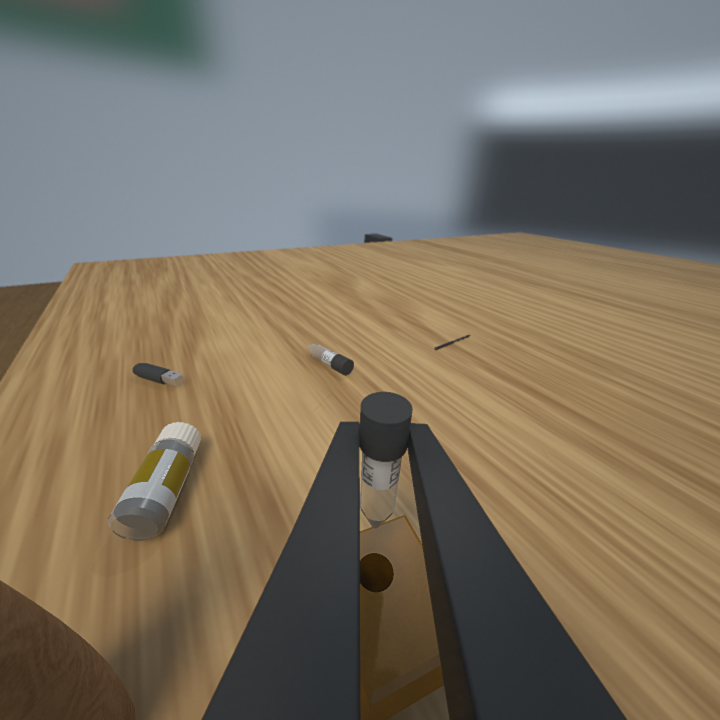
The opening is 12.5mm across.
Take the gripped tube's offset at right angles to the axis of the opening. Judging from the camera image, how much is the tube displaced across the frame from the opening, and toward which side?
1.5 mm toward the left
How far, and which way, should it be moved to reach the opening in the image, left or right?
1.5 mm right
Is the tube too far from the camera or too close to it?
Too far from the camera, by 8.6 mm.
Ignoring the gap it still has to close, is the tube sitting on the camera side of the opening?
No
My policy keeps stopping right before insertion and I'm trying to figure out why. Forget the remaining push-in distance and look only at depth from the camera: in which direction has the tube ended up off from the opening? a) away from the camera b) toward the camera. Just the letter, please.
a
